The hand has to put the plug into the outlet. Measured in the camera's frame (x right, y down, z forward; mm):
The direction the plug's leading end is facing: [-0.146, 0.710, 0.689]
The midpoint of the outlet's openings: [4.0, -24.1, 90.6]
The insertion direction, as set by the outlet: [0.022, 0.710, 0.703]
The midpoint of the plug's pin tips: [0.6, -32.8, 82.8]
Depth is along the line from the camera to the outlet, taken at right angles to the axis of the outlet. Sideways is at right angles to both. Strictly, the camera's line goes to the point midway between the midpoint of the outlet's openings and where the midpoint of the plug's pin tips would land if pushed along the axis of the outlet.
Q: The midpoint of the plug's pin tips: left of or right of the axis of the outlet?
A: Left
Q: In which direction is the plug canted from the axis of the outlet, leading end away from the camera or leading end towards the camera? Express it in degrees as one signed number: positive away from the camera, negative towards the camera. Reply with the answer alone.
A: -1
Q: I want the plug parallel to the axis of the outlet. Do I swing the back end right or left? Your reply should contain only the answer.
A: Left
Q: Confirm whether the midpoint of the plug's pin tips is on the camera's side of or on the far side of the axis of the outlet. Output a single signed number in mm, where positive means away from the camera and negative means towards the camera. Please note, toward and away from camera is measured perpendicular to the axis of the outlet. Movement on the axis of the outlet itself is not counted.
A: 0.6
